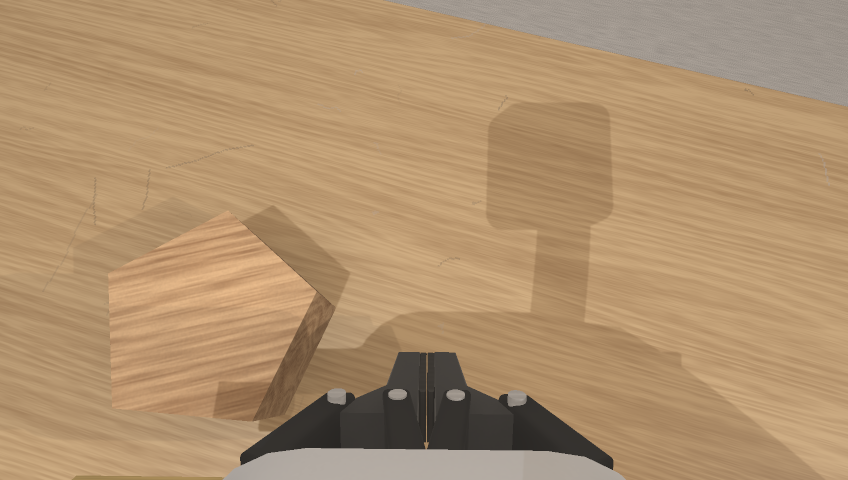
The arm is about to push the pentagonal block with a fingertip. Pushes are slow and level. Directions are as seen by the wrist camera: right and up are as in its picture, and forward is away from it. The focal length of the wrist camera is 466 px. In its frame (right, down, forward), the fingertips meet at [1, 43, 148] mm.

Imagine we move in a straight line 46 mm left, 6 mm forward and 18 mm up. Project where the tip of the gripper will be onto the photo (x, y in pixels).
[288, 315]

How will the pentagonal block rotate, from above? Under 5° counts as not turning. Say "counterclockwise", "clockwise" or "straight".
counterclockwise
